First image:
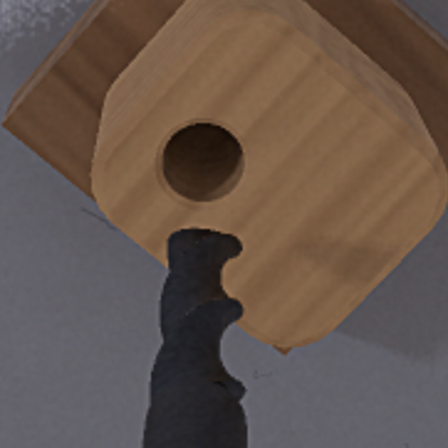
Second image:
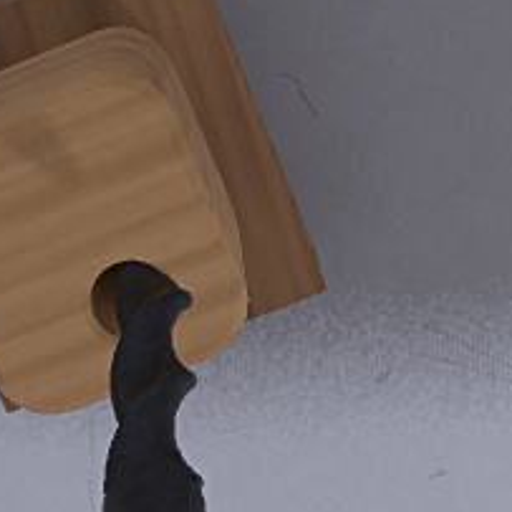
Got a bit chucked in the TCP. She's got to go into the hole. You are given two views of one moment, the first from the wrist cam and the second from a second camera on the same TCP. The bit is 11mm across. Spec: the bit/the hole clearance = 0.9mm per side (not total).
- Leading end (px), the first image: (204, 244)
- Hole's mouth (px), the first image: (203, 164)
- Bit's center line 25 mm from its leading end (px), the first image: (202, 300)
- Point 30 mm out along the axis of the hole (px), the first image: (205, 227)
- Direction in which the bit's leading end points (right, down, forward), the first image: [0.03, -0.26, 0.96]
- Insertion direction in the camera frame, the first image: [0.00, -0.30, 0.96]
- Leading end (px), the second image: (153, 286)
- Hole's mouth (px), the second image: (131, 302)
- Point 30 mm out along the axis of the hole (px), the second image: (127, 374)
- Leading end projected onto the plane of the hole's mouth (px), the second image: (154, 256)
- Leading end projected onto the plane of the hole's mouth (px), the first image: (203, 214)
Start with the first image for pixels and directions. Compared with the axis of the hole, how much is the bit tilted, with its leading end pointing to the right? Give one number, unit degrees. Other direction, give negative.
1.4
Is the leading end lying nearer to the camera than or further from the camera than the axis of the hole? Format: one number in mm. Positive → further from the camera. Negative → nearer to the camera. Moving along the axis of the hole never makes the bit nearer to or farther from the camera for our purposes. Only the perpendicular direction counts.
8.0
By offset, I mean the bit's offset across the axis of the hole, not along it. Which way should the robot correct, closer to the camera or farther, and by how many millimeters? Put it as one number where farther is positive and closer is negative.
-8.0 mm
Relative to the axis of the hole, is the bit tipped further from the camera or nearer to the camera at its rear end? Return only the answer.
Nearer
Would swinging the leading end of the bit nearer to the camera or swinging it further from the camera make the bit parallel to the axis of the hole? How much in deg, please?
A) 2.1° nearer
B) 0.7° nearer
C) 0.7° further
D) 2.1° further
A
